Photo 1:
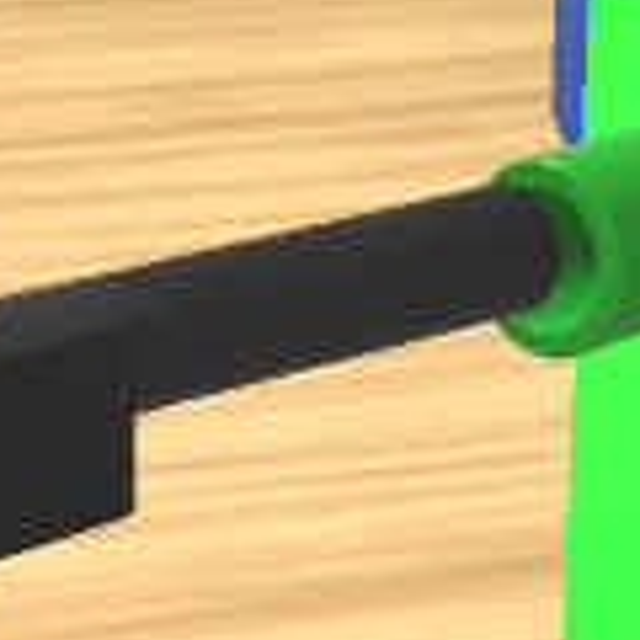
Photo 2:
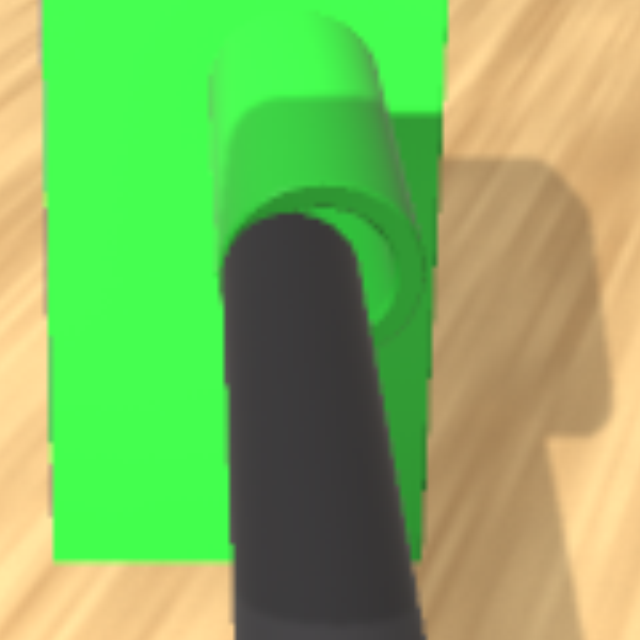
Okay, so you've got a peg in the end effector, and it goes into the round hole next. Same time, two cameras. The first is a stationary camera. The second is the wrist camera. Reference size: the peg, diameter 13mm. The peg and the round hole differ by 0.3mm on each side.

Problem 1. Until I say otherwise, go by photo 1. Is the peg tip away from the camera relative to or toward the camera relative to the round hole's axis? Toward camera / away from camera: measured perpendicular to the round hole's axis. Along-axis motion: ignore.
away

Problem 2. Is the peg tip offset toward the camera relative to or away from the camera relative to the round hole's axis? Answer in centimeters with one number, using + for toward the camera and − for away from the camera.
-0.24

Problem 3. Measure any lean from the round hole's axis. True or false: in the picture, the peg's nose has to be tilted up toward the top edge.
True

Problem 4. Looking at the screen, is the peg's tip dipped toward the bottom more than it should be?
Yes
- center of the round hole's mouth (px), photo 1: (541, 260)
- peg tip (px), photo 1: (509, 248)
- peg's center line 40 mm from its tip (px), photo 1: (223, 318)
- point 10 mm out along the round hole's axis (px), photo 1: (474, 280)
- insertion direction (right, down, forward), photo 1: [0.64, -0.30, 0.70]
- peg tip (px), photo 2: (290, 275)
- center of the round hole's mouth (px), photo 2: (322, 275)
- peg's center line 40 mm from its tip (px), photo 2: (319, 548)
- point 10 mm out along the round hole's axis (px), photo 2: (331, 334)
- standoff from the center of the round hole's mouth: 0.13 cm
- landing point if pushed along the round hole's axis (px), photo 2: (290, 268)
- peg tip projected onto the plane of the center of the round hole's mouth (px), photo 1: (518, 246)
